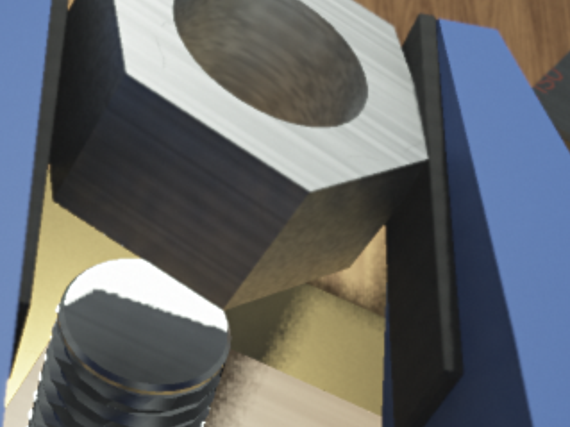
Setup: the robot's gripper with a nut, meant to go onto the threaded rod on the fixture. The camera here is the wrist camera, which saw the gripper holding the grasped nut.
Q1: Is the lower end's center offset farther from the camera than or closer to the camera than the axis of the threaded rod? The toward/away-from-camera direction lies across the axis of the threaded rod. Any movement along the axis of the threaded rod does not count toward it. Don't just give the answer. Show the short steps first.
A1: Lower end at [192, 169], threaded rod at [146, 319]
Gap along the axis ≈ 17.1 mm
Pushed straight on, it lands at [147, 313]
Its miss has a component of 6.5 px farther from the camera
Scale that way ≈ 8.23 px/mm
Offset = 6.5 / 8.23 = 0.8 mm
Answer: farther
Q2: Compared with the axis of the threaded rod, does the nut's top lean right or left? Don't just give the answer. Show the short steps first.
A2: Lower end at [192, 169]
10 mm back along its center line: [249, 81]
If it were straight, that would be at [222, 72]
The difference has a component of 28.8 px right
At about 13.2 px/mm, that's 28.8 / 13.2 = 2.2 mm
Its top leans asin(2.2 / 10) = 13° that way, so its lower end points left
Answer: right
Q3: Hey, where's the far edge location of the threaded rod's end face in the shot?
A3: [163, 264]
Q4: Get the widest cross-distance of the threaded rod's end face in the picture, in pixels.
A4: 166
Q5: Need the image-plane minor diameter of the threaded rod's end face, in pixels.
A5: 119
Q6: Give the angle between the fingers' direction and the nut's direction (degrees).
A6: 100
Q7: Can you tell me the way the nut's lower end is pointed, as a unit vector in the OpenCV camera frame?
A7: [-0.42, 0.67, 0.62]
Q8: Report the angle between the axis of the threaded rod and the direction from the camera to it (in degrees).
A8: 44
